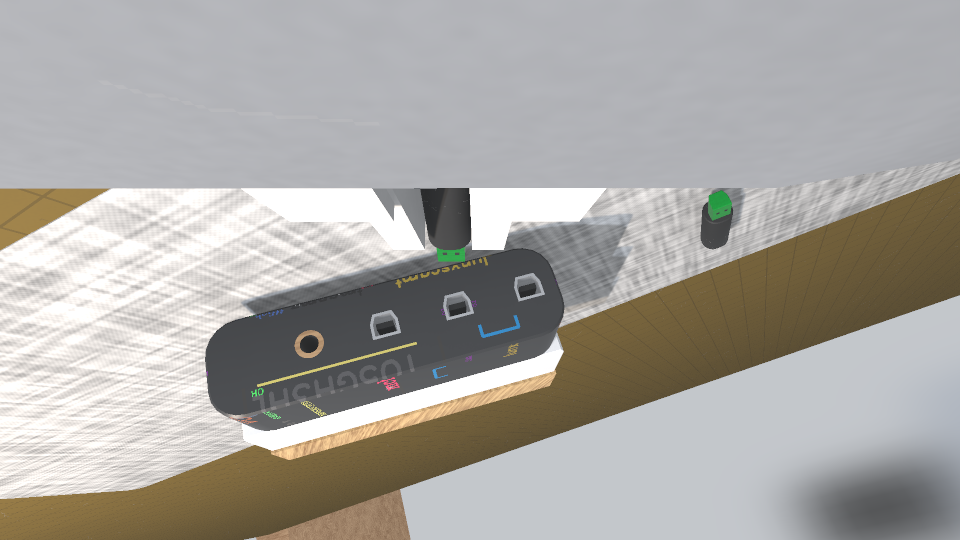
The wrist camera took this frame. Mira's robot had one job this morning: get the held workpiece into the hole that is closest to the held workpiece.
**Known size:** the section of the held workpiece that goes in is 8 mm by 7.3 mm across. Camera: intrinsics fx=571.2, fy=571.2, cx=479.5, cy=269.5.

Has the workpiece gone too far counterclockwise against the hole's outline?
No
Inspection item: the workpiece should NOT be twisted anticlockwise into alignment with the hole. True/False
False
